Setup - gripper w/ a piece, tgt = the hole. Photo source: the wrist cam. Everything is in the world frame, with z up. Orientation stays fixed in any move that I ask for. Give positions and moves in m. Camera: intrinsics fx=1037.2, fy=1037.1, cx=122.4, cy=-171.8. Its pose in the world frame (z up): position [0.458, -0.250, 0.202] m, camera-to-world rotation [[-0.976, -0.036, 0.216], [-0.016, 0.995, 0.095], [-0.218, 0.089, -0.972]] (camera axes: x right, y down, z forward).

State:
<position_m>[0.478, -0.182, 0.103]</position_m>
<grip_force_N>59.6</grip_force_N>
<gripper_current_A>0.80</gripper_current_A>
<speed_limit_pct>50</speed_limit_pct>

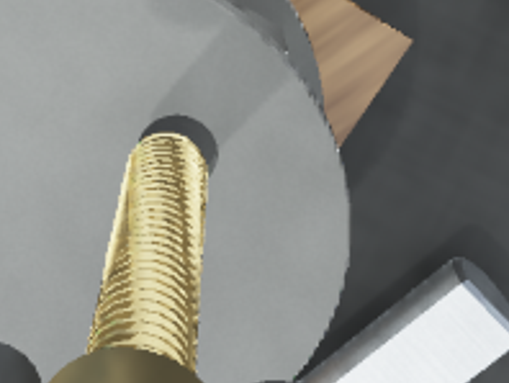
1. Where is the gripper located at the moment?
[0.478, -0.182, 0.103]
